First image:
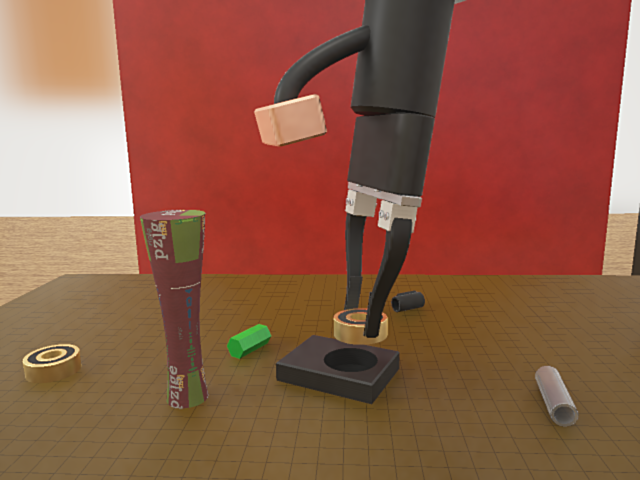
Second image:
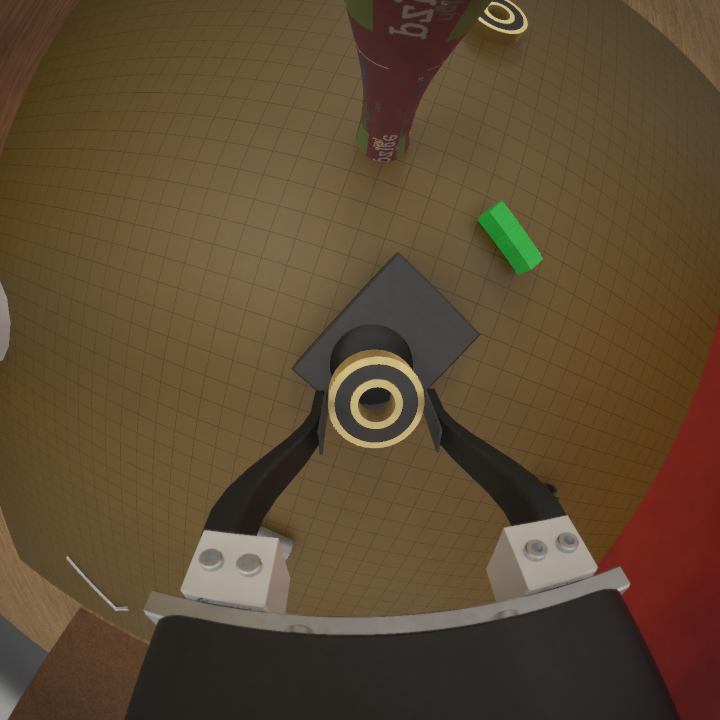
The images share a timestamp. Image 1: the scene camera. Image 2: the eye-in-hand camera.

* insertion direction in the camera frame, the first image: [0.02, 0.98, 0.21]
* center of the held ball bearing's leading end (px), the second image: (373, 393)

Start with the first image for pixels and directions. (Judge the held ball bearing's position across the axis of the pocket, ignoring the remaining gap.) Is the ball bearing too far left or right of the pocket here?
right
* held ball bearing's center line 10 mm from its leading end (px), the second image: (376, 402)

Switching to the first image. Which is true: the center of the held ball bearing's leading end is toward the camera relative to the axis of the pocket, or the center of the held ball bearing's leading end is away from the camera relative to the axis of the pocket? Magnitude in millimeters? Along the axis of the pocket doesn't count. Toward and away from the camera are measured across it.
away, 2.7 mm

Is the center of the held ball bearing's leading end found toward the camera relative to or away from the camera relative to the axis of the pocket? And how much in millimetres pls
away, 2.7 mm

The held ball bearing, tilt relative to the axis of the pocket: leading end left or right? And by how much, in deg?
right, 1°
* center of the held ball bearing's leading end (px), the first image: (360, 334)
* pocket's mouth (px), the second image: (371, 365)
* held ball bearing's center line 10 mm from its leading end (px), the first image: (360, 321)
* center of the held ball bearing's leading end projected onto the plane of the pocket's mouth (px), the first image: (360, 357)
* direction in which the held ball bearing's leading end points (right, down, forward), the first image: [0.03, 0.98, 0.18]
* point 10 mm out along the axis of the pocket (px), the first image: (350, 346)
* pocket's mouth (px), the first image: (350, 359)
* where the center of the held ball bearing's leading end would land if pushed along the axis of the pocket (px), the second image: (371, 381)

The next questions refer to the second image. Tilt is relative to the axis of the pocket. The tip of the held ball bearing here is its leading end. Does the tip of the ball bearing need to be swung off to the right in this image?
Yes.

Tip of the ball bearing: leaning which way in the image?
Left
